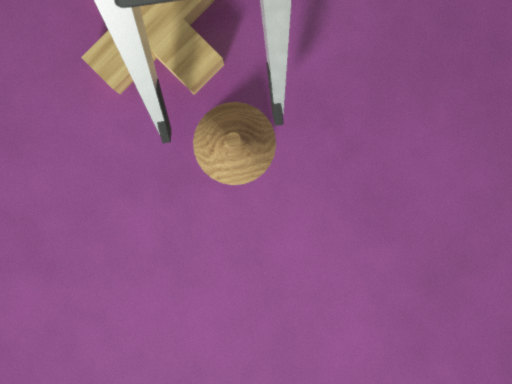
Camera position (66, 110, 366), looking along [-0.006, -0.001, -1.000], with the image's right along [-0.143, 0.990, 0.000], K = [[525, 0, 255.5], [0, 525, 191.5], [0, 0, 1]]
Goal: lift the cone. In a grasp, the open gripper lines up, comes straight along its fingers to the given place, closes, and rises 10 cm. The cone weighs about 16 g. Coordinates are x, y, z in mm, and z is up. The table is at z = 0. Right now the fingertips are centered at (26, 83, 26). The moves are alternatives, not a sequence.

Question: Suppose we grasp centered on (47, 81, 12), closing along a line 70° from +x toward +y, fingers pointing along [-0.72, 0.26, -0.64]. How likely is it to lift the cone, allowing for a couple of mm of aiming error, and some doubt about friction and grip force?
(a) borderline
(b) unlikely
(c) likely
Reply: b

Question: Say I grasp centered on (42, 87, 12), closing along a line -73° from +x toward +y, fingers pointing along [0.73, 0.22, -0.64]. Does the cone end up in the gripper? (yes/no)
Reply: no
